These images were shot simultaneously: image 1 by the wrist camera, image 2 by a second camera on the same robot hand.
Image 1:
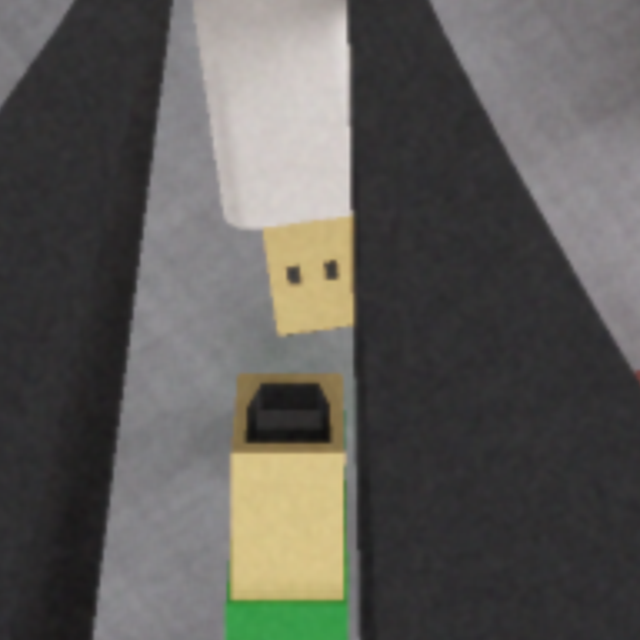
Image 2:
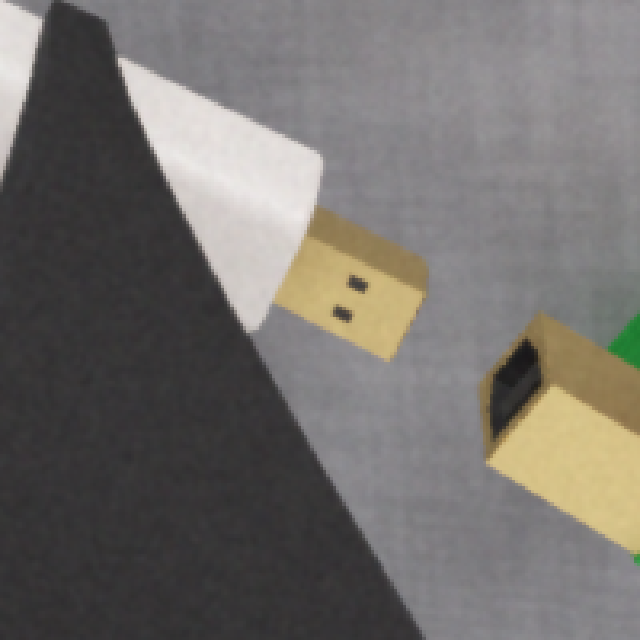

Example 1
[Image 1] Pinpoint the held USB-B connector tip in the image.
[321, 307]
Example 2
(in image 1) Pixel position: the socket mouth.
[288, 412]
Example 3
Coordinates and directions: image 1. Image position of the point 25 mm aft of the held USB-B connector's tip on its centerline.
[284, 53]
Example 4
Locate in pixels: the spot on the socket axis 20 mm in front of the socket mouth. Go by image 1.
[289, 223]
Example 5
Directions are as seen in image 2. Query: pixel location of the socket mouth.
[513, 384]
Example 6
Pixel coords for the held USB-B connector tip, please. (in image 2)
[411, 304]
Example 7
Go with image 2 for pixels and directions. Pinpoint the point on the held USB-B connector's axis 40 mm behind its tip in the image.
[26, 110]
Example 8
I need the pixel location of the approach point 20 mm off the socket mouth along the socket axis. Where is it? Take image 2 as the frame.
[327, 272]
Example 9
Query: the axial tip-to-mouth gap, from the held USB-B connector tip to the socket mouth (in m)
0.013 m
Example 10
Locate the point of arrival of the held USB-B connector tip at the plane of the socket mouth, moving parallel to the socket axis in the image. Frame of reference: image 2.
[535, 378]
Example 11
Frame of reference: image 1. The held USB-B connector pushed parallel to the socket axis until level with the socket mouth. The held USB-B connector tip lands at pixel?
[320, 429]
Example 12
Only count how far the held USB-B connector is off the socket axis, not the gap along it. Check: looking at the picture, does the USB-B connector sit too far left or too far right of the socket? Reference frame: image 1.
Too far right
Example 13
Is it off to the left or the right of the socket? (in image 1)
right
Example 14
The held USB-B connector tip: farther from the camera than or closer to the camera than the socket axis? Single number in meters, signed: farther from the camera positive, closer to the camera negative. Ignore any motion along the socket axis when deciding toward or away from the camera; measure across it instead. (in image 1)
-0.002
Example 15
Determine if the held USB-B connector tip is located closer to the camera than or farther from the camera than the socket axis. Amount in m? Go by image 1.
closer, 0.002 m
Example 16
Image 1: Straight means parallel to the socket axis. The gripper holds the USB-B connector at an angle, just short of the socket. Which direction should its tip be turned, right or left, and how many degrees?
Left, 8.2 degrees
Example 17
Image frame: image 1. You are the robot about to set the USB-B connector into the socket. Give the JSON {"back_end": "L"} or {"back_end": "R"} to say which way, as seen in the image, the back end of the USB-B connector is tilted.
{"back_end": "L"}
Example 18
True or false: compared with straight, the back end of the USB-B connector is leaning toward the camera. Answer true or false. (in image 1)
false
